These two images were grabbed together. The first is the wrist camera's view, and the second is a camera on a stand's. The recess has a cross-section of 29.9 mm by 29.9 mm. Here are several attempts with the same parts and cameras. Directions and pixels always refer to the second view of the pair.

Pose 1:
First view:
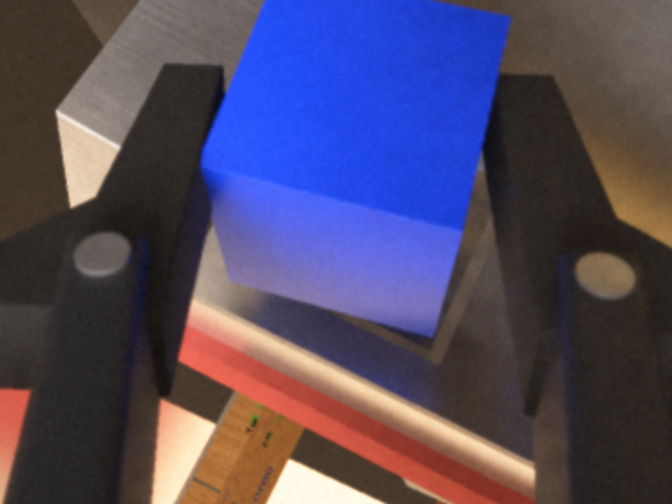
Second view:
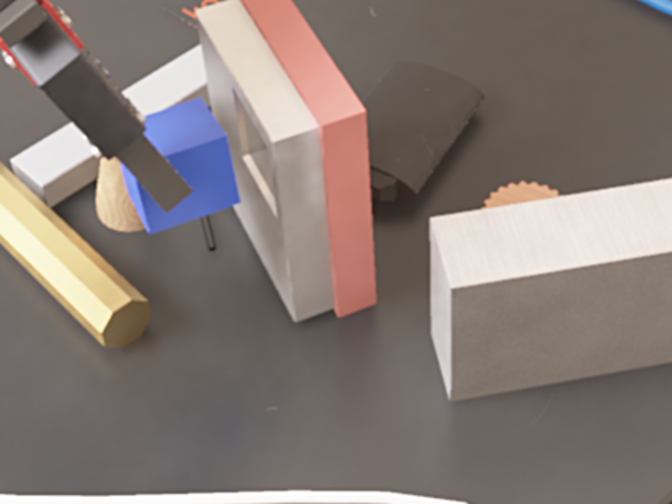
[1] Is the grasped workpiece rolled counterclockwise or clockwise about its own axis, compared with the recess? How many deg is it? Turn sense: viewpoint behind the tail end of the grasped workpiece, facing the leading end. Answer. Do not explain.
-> 10.3 degrees counterclockwise

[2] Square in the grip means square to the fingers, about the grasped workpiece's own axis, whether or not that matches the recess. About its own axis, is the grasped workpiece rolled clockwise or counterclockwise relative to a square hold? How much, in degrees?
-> 13.4 degrees clockwise

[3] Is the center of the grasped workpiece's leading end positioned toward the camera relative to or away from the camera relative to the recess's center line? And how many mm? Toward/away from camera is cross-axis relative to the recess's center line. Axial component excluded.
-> 5.3 mm toward

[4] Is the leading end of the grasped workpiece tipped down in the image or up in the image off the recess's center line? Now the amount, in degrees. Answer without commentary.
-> 0.1 degrees up

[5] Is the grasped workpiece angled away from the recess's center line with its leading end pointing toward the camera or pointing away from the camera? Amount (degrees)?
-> 0.1 degrees away
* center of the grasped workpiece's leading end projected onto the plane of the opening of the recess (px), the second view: (253, 139)
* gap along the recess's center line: 11.6 mm

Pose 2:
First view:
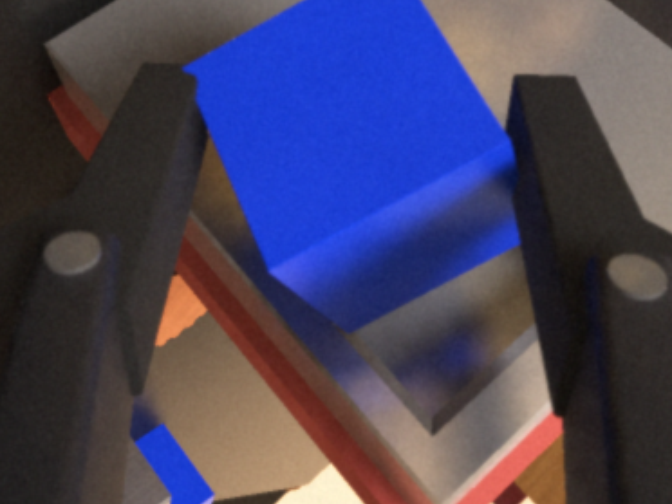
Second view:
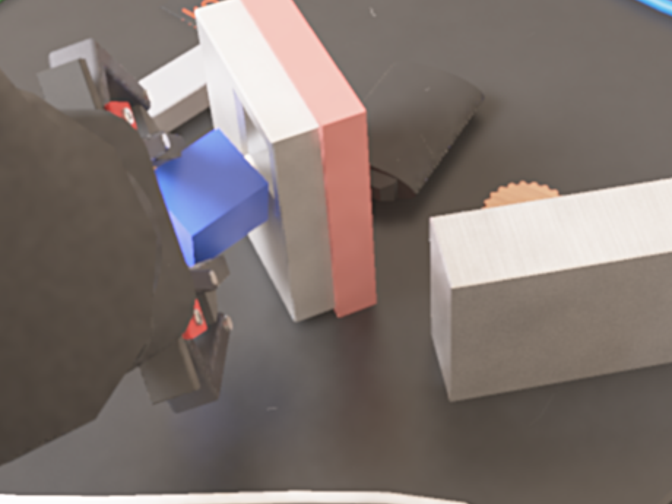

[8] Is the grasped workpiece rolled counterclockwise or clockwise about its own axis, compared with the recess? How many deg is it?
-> 17.0 degrees clockwise

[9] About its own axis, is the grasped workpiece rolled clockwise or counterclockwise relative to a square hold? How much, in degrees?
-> 27.1 degrees counterclockwise

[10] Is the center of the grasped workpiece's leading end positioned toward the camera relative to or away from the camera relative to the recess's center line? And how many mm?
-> 5.8 mm away

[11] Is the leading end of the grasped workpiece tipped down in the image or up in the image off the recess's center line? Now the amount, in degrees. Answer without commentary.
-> 14.8 degrees up

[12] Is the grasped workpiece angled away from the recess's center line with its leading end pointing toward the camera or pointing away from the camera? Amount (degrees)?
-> 7.7 degrees away
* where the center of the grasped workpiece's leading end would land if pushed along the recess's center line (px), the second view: (257, 170)
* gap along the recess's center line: 5.0 mm

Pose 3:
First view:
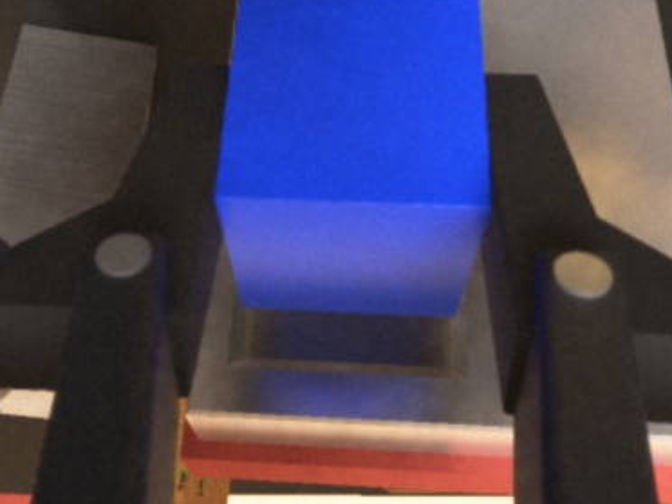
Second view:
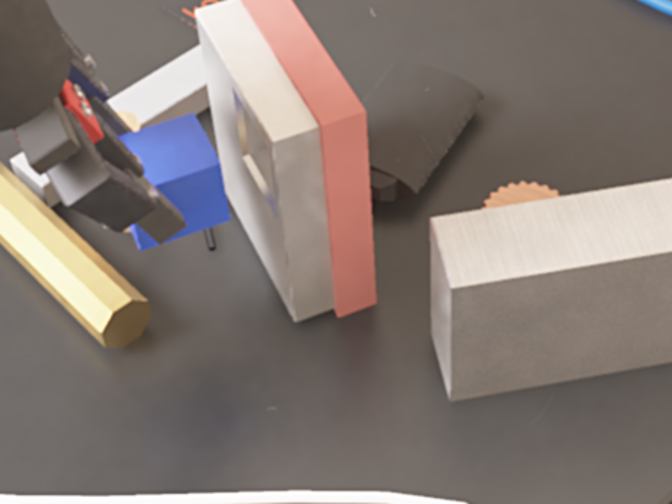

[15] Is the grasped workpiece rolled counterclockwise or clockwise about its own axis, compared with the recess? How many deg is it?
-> 0.0 degrees

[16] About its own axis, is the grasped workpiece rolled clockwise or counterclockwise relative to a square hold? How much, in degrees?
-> 0.0 degrees

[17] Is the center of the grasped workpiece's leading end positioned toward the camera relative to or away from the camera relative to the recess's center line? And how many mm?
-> 0.0 mm

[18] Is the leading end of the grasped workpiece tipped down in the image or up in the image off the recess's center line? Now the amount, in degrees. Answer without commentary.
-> 0.0 degrees

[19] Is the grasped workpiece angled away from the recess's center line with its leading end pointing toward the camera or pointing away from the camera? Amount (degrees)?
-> 0.0 degrees
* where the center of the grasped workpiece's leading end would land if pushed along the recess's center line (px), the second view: (254, 152)
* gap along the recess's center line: 15.3 mm

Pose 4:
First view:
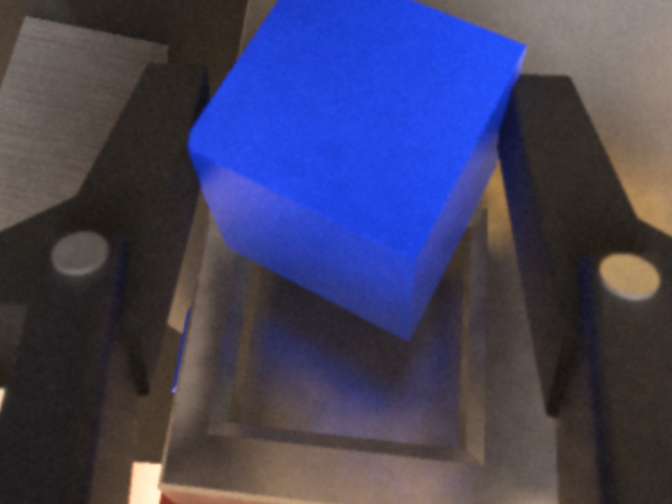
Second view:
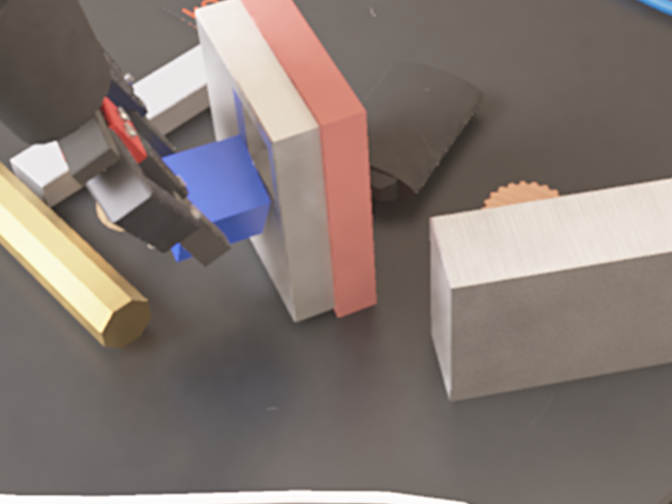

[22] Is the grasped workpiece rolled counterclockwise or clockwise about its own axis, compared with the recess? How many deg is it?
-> 22.6 degrees clockwise

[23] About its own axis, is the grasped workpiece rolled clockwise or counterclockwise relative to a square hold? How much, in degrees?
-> 26.0 degrees clockwise

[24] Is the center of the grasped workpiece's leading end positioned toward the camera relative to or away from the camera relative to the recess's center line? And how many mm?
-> 9.9 mm away

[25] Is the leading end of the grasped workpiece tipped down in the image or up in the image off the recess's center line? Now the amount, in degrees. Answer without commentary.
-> 0.7 degrees down

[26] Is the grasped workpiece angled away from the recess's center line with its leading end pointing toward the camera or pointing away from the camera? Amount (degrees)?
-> 3.2 degrees away
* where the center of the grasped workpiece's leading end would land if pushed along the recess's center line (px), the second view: (259, 182)
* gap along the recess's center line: 2.7 mm

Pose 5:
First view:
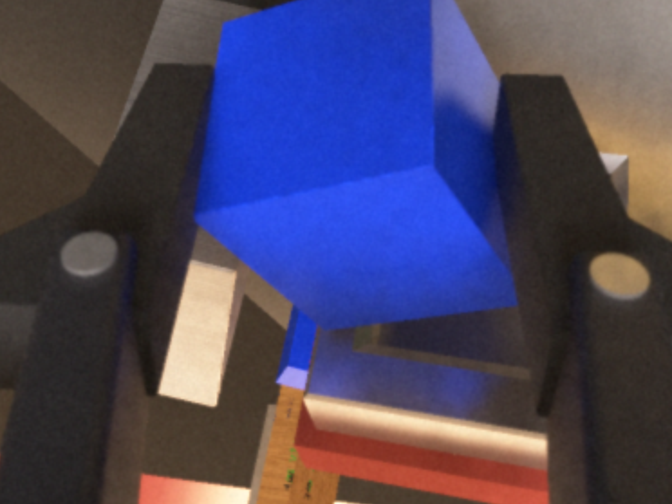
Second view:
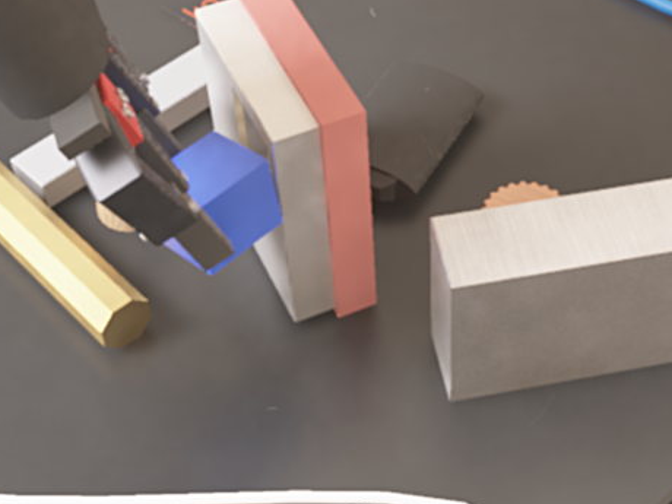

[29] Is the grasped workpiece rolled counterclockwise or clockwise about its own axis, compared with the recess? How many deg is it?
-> 8.1 degrees counterclockwise

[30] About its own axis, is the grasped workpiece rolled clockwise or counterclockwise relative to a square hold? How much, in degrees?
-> 1.1 degrees clockwise

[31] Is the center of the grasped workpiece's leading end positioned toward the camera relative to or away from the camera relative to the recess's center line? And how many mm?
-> 7.0 mm toward

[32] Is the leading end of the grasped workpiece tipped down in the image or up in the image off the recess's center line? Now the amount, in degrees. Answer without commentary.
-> 15.3 degrees up

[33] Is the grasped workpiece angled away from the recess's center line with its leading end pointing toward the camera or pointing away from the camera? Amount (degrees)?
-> 15.2 degrees away
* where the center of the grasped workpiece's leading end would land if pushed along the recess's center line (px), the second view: (265, 170)
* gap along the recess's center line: 5.8 mm
